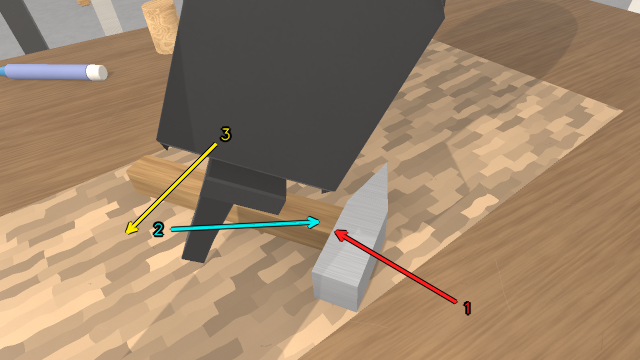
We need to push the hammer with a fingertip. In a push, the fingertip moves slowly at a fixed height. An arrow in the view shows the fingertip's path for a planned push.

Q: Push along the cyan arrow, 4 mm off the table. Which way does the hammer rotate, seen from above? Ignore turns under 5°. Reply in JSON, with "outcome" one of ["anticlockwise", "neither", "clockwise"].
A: {"outcome": "clockwise"}

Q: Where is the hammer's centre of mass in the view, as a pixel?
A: (344, 233)
